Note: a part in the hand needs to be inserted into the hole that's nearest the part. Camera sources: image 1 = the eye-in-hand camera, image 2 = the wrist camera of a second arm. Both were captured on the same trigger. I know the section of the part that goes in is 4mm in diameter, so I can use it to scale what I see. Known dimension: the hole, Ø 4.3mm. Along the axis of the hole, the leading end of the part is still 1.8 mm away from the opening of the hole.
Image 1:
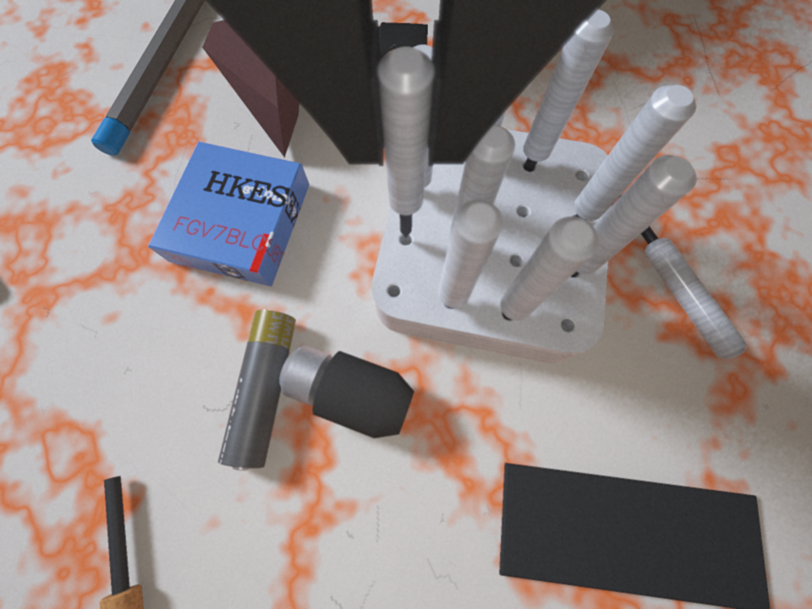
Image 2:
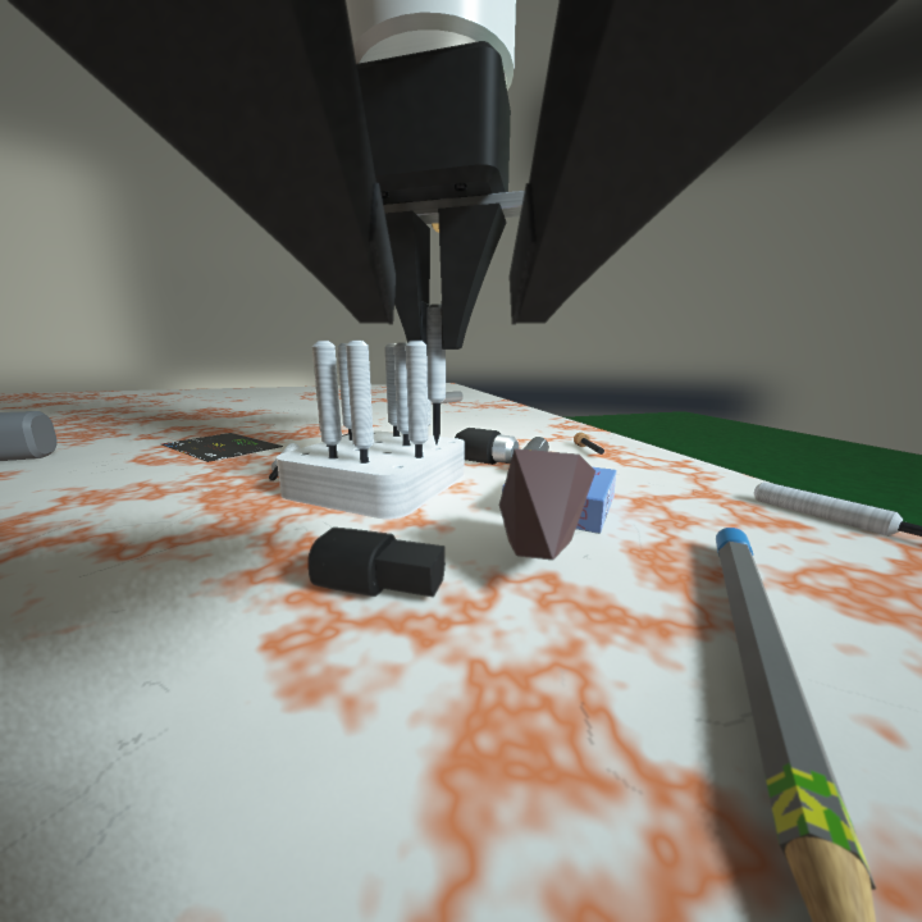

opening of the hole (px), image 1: (405, 239)
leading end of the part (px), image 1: (405, 237)
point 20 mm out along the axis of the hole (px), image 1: (405, 208)
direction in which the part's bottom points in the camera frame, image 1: [0.00, 0.26, 0.97]
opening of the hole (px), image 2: (436, 448)
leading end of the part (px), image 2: (436, 445)
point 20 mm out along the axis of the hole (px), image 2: (436, 411)
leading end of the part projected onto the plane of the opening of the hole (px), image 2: (436, 448)
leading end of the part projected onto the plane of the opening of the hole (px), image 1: (405, 239)
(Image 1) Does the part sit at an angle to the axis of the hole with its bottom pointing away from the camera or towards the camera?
away
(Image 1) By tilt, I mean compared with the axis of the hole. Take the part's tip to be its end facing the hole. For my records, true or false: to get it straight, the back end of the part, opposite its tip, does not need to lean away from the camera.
False
